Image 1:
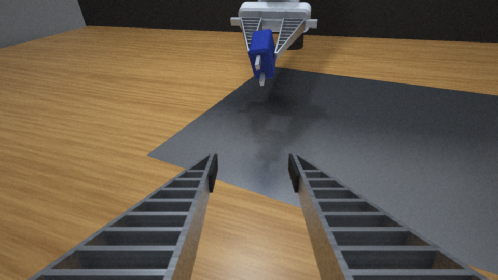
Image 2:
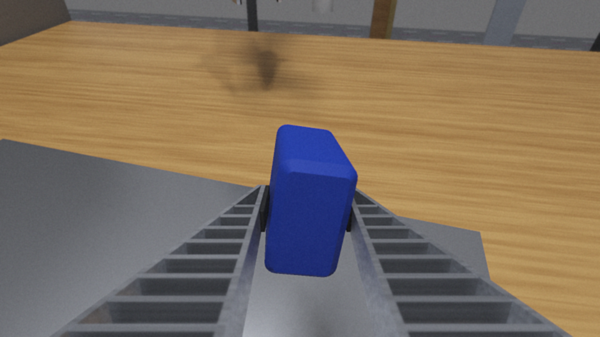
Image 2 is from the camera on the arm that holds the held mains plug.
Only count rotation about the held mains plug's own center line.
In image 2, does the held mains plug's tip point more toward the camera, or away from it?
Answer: Away

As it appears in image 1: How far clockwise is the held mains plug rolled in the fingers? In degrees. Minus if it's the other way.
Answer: -9

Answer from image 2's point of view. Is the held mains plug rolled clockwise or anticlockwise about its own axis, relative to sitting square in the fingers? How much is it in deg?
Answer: Clockwise, 9 degrees

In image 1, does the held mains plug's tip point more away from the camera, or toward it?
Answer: Toward

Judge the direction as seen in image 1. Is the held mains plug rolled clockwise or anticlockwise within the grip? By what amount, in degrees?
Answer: Anticlockwise, 9 degrees
